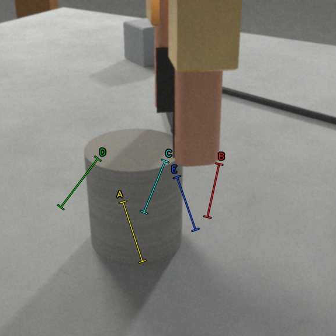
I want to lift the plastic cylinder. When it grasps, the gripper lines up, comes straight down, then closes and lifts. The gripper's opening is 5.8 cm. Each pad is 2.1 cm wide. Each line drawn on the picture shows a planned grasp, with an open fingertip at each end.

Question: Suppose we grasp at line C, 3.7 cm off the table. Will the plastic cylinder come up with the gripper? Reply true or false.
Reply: true
